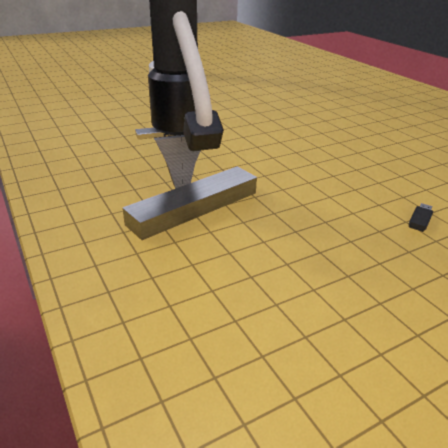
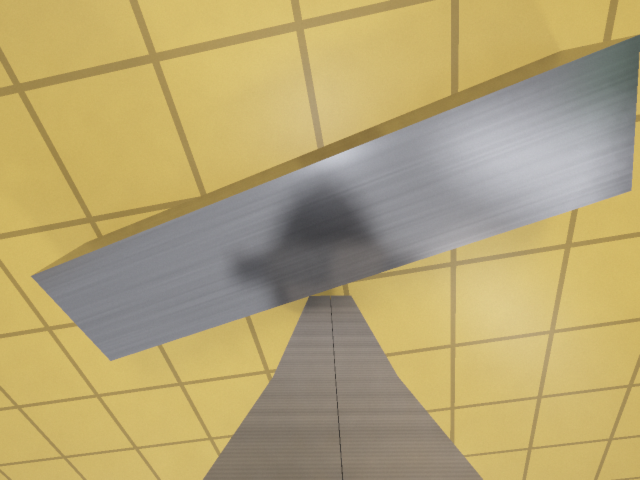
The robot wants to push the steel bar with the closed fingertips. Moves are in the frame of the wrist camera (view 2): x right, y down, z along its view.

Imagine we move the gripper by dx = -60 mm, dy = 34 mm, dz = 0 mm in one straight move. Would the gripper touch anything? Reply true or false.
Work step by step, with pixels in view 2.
Path of the gripper's tip: [329, 314] to [159, 409]
Height above the table: 6 mm to 19 mm
Nothing is in the way.
Answer: false
